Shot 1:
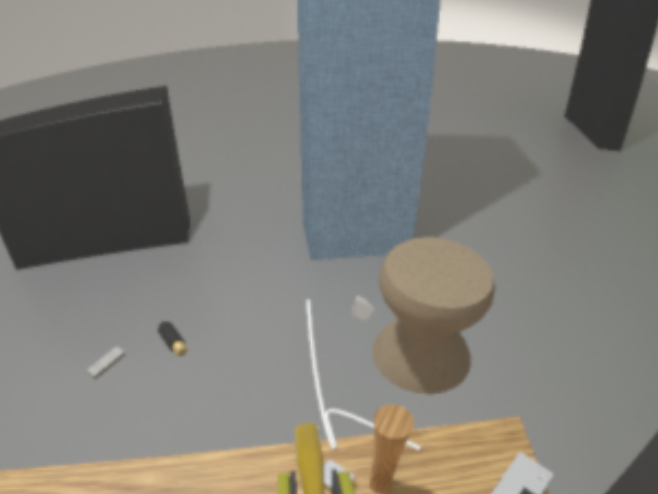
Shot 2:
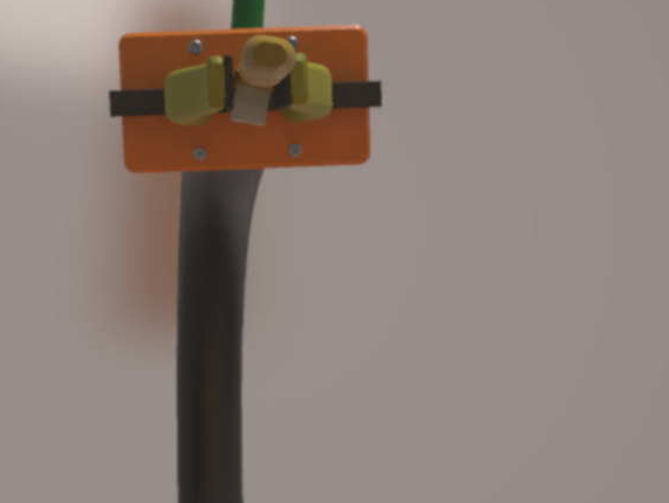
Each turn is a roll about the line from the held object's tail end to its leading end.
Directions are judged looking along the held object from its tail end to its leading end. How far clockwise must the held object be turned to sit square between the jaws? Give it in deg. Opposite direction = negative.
12.0
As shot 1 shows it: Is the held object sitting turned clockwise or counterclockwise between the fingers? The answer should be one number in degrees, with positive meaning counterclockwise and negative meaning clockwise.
12.0
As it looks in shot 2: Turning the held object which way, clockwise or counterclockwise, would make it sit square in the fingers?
Counterclockwise
